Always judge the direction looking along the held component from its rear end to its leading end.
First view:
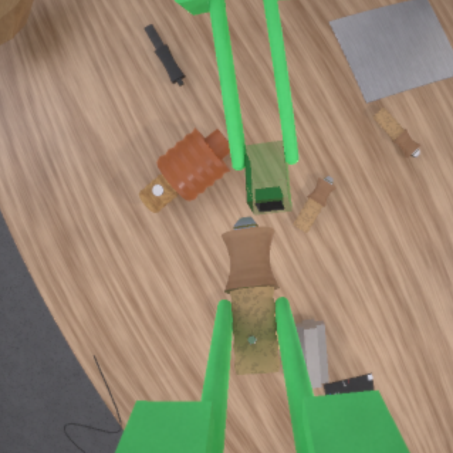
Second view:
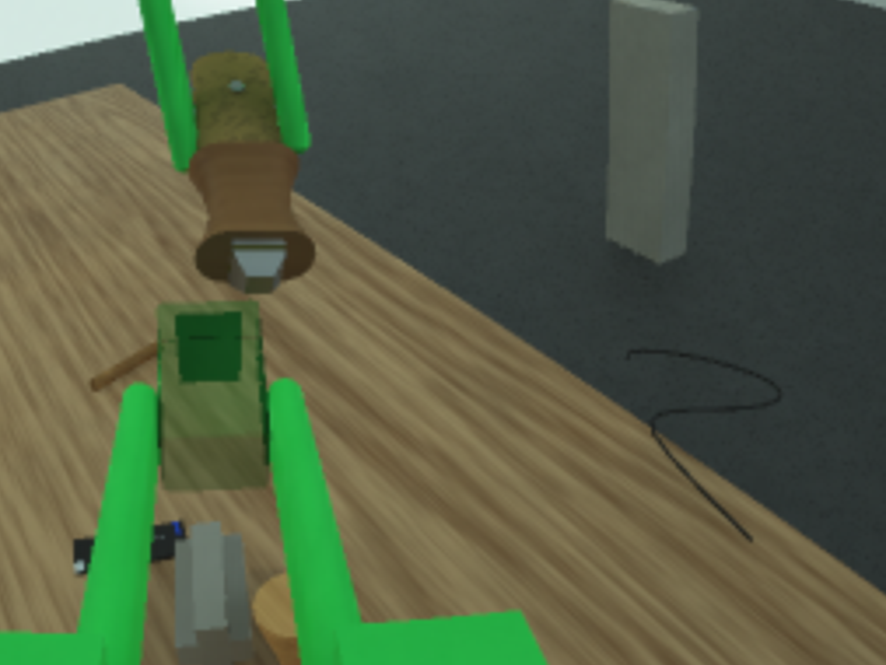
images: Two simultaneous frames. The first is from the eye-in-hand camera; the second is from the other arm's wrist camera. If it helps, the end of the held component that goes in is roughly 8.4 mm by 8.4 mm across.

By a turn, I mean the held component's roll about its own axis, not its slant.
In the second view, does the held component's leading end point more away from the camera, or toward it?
toward

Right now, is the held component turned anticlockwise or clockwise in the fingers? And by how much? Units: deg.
anticlockwise, 15 deg
